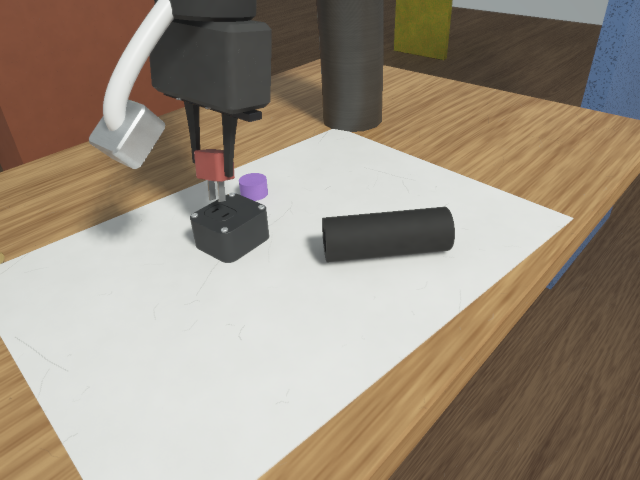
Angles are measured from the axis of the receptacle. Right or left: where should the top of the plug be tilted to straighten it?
left
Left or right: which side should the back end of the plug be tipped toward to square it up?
Left
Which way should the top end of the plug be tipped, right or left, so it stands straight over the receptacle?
It should be tipped left.
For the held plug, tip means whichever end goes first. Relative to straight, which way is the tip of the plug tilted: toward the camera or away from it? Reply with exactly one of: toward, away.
toward
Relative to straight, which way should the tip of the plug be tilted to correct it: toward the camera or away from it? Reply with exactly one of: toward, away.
away
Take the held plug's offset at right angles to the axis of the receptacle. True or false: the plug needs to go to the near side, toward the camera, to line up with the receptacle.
True
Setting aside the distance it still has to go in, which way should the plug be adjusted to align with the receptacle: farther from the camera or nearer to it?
Nearer
